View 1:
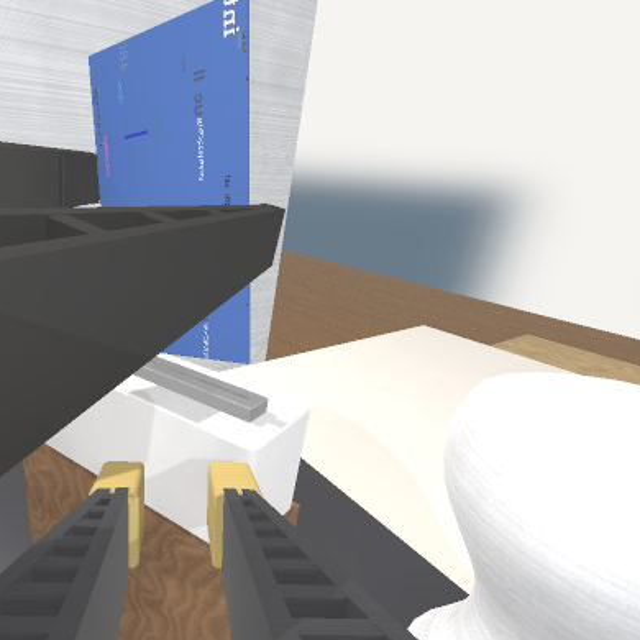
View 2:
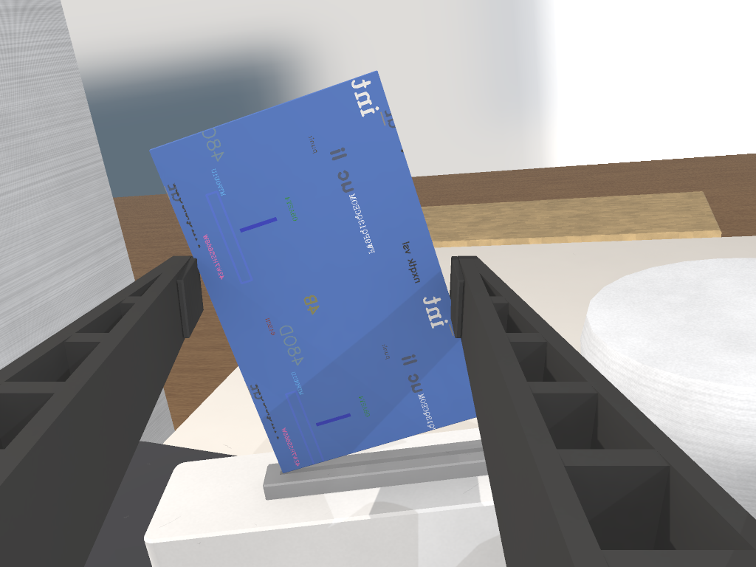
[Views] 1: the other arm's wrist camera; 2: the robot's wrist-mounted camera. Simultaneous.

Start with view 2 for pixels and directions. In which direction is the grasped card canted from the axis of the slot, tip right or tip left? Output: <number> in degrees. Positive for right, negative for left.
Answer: 11
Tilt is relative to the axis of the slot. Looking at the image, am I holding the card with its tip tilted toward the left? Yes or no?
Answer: No
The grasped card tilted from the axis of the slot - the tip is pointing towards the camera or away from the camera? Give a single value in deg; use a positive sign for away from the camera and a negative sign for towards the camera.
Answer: -5
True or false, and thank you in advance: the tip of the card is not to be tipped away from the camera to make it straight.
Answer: False
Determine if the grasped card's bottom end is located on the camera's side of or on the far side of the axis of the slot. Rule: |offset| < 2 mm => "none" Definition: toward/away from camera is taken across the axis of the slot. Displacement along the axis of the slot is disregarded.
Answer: none
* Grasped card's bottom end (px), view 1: [173, 354]
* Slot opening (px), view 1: [173, 369]
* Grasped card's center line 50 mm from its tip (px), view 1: [165, 177]
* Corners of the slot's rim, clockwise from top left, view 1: [111, 347], [115, 346], [248, 396], [244, 398]
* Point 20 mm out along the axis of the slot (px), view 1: [177, 307]
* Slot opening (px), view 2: [386, 460]
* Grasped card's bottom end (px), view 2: [383, 443]
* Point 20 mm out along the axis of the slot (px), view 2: [375, 391]
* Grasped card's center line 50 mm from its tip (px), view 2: [316, 260]
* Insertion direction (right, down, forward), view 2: [0.13, 0.93, 0.34]
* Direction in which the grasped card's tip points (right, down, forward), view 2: [0.32, 0.91, 0.26]
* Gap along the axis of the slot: 5.2 mm
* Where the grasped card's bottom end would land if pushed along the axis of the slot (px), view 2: [386, 461]
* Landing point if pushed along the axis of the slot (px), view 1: [172, 370]
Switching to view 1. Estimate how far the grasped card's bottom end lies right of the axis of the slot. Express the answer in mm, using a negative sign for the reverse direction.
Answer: -0.3
